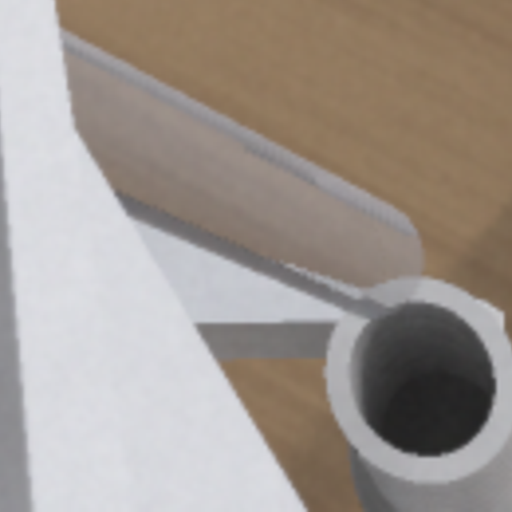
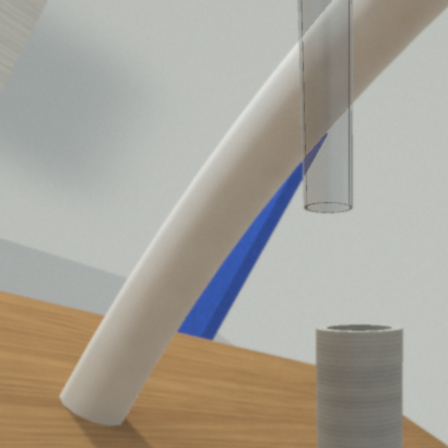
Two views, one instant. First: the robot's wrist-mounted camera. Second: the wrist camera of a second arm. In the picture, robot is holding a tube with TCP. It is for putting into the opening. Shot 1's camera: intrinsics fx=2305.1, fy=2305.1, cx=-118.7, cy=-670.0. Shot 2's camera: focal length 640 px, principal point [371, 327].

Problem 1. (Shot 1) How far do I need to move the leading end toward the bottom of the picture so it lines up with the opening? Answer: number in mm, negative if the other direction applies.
4.3
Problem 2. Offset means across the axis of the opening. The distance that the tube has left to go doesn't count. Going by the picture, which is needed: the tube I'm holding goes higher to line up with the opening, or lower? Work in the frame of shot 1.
lower
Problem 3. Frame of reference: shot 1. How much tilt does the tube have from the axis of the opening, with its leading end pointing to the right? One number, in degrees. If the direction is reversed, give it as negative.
17
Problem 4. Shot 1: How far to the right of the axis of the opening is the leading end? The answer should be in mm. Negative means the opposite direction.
-1.5
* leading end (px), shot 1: [370, 259]
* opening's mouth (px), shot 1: [421, 377]
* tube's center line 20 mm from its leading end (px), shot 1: [231, 191]
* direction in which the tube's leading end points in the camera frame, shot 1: [0.53, 0.47, 0.71]
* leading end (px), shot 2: [328, 207]
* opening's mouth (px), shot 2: [359, 327]
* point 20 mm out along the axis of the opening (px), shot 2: [359, 184]
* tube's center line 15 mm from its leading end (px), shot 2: [326, 90]
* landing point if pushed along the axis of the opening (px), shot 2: [329, 328]
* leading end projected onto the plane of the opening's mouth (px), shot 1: [389, 308]
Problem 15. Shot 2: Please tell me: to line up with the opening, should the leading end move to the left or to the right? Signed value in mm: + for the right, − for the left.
4.3
